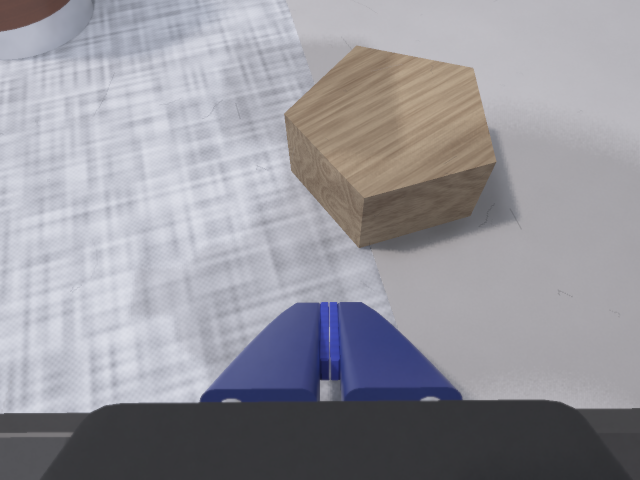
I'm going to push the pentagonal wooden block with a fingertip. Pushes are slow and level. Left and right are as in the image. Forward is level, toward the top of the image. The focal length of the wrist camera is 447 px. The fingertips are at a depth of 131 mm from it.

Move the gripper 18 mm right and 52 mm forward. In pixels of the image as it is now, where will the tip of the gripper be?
(378, 170)

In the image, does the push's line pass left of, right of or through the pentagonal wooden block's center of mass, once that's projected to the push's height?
Through it

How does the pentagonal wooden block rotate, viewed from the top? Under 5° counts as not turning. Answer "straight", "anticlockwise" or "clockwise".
straight

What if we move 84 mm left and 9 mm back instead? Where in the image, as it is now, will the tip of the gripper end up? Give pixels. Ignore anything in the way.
(37, 341)
